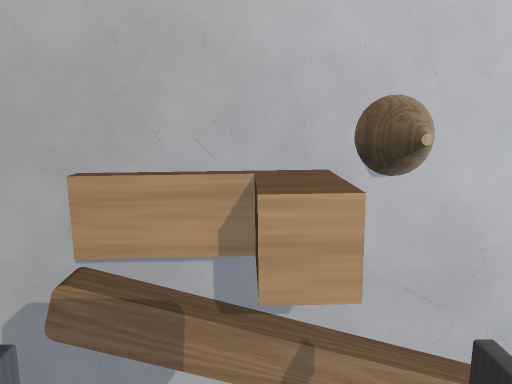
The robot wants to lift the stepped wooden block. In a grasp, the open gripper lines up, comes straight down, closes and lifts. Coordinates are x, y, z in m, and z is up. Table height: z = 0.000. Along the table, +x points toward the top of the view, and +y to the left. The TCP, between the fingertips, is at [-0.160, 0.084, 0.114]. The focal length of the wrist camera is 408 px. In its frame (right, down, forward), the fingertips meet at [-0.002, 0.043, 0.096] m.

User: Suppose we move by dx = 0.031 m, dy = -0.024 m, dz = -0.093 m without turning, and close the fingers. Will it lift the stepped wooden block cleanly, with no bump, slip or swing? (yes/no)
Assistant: yes

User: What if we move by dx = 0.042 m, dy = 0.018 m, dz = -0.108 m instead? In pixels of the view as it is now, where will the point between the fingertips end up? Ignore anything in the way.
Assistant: [209, 155]

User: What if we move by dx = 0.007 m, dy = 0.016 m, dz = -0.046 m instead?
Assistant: [201, 273]

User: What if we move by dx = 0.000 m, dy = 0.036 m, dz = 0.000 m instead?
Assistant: [93, 374]

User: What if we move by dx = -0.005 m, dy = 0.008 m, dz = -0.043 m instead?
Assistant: [224, 310]

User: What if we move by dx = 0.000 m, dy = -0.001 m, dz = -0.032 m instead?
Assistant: [251, 310]

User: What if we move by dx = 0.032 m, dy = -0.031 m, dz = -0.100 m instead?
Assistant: [312, 178]

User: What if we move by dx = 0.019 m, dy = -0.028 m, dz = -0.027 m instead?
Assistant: [341, 256]
